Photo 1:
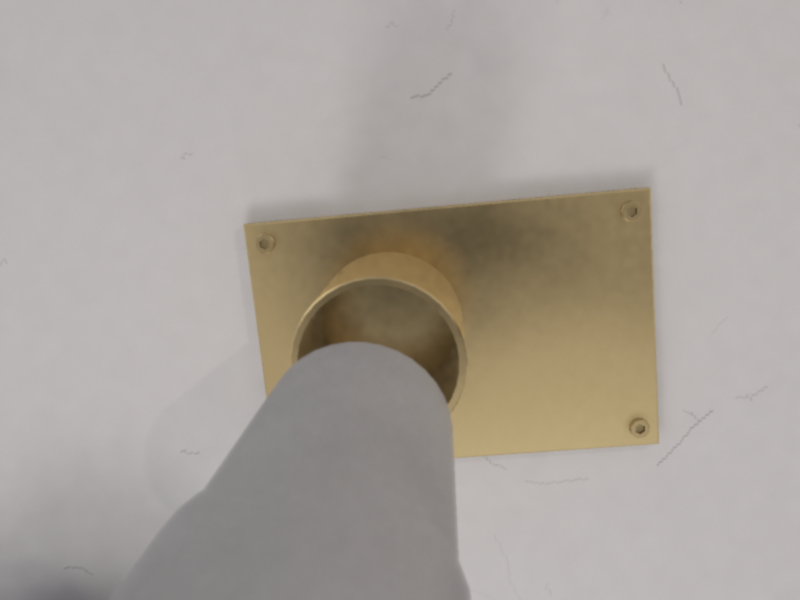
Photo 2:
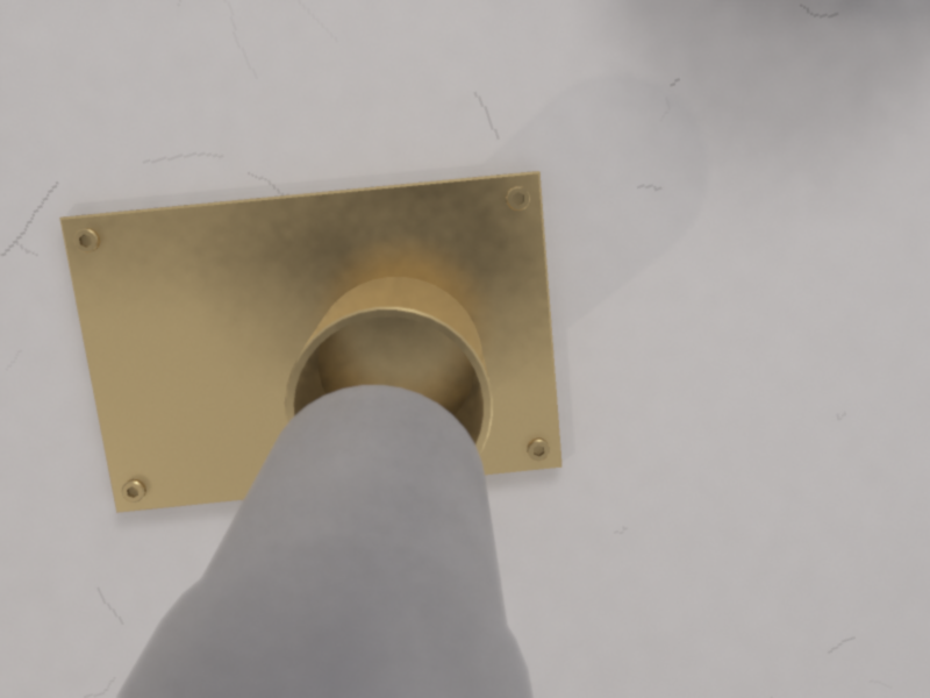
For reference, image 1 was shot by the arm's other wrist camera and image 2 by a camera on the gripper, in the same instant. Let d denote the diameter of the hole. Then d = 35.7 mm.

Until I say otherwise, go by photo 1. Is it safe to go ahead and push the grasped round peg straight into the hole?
Yes. It's lined up and straight, so guide it straight in.

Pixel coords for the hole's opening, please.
(378, 364)

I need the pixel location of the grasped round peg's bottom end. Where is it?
(357, 434)

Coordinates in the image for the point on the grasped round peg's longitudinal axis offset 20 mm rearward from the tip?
(342, 485)

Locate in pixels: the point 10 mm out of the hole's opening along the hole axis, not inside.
(374, 378)

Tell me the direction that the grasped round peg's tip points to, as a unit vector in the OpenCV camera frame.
[0.05, -0.19, 0.98]

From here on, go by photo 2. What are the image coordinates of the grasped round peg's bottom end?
(375, 492)

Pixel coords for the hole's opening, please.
(389, 409)

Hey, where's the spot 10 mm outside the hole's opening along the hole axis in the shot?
(386, 425)

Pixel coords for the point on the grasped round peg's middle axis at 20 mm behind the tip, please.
(364, 554)

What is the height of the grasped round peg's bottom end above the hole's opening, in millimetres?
41.2

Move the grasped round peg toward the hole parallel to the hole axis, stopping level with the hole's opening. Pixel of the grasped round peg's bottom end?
(389, 409)

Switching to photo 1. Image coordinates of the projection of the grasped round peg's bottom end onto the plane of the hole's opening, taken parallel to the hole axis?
(377, 365)

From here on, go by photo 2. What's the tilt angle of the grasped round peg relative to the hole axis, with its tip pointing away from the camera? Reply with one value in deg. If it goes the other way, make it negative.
0
